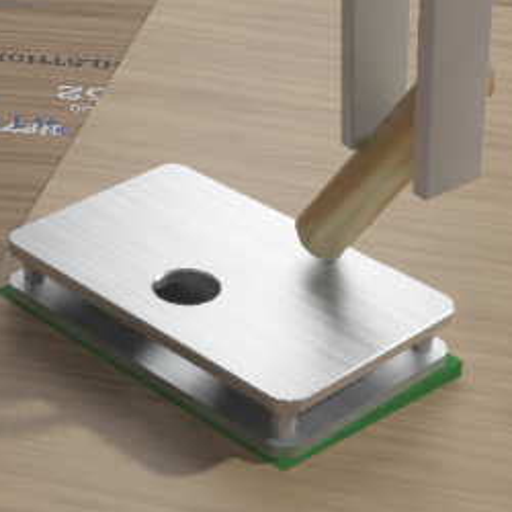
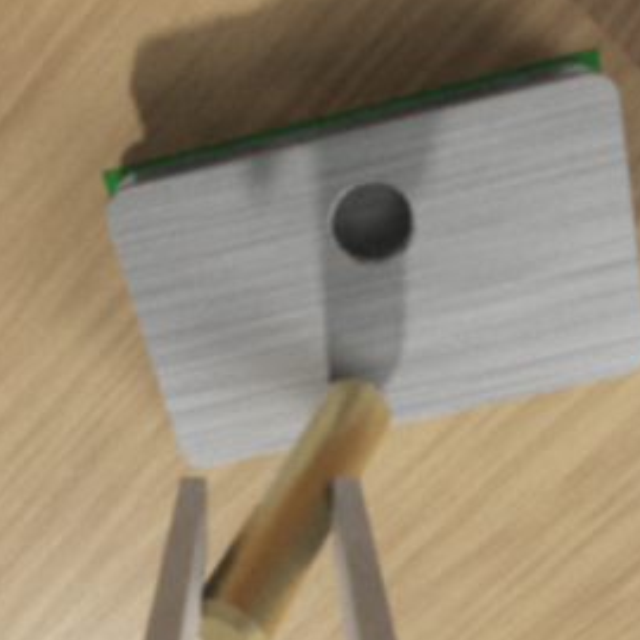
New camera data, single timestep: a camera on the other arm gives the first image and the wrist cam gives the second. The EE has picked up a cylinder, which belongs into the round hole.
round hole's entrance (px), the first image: x=186, y=286
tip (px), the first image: x=314, y=242
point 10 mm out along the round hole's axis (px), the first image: x=188, y=246
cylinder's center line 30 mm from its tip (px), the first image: x=396, y=151
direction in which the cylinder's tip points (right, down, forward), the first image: [-0.47, 0.49, 0.73]
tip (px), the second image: x=362, y=400
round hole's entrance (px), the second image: x=372, y=223
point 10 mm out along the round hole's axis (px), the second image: x=378, y=239
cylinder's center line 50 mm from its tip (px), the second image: x=239, y=610
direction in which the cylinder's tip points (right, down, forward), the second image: [0.43, -0.60, 0.68]
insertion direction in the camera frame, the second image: [0.00, -0.37, 0.93]
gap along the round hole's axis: 2.6 mm
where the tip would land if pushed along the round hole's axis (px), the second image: x=361, y=394
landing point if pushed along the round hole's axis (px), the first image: x=313, y=252
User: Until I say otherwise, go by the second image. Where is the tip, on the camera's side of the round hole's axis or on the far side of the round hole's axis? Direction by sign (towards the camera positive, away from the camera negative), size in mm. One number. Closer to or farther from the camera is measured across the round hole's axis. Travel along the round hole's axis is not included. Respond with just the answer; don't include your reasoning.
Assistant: -31.1
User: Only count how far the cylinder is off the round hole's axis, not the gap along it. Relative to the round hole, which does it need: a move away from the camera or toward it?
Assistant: toward
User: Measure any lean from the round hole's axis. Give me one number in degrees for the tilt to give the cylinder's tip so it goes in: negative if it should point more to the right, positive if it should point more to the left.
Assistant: +30°
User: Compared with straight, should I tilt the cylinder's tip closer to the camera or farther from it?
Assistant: Farther from the camera.
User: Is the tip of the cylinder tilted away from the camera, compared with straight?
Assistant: No
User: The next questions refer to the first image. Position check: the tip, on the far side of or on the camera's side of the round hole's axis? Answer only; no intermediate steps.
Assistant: far side
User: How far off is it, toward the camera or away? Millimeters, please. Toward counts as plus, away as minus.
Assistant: -17.7 mm
